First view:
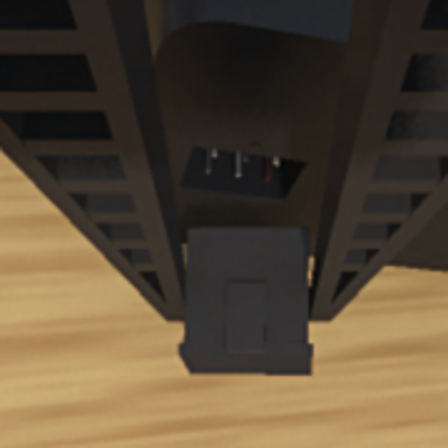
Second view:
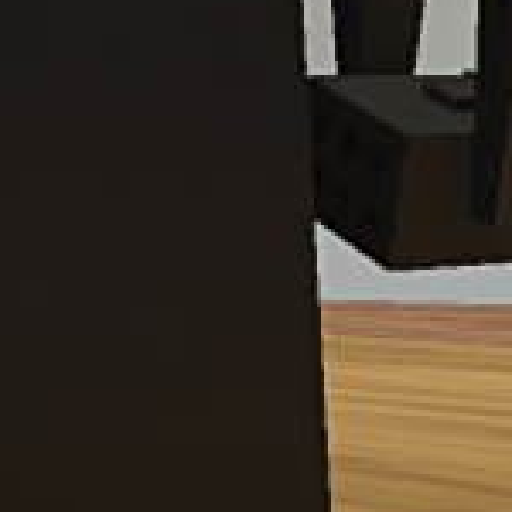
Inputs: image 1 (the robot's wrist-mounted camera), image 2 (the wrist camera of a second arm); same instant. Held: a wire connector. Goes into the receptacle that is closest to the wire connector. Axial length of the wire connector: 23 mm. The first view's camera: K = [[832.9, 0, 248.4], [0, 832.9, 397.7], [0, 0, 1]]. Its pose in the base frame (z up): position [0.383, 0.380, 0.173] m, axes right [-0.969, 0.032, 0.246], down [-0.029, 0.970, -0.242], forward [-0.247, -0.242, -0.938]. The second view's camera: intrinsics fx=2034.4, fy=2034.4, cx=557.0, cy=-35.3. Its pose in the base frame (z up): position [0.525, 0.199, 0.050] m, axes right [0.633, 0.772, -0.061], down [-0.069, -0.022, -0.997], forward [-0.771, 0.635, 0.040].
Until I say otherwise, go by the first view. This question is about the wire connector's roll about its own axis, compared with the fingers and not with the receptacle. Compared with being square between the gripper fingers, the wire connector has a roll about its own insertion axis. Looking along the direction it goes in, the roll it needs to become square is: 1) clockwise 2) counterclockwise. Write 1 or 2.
1
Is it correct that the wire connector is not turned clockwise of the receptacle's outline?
Yes
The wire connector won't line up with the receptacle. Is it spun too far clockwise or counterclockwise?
It's spun 18° too far counterclockwise.
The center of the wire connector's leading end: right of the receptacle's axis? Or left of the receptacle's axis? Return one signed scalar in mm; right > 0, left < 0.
1.7
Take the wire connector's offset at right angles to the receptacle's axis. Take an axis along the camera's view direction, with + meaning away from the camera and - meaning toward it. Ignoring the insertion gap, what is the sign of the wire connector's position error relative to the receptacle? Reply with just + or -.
-
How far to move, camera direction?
4.9 mm away from the camera.
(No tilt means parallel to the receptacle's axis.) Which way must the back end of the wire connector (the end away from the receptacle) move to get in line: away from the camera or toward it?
Toward it
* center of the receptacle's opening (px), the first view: [241, 174]
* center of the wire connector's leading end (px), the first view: [250, 242]
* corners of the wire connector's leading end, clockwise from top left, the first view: [187, 226], [309, 226], [308, 257], [197, 257]
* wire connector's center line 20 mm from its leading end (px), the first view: [248, 349]
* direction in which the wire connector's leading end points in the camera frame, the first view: [0.02, -0.98, 0.20]
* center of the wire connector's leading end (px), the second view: [345, 170]
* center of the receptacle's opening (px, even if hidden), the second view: [208, 237]
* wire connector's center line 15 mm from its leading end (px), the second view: [464, 166]
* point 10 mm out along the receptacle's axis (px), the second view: [296, 227]
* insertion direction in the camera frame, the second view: [-0.79, 0.02, -0.61]
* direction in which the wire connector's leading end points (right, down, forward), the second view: [-0.80, -0.03, -0.60]
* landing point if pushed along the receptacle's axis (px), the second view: [203, 184]
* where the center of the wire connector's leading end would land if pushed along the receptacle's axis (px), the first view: [250, 161]
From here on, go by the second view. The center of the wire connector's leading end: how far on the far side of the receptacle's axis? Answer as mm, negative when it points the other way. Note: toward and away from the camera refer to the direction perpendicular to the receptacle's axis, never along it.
0.1
